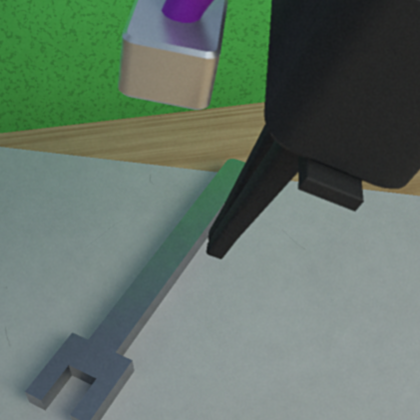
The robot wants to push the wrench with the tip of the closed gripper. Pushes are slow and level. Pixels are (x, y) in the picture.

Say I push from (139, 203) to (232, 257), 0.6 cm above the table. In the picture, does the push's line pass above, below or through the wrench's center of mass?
Above it

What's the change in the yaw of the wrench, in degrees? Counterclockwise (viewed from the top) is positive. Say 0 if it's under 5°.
-27
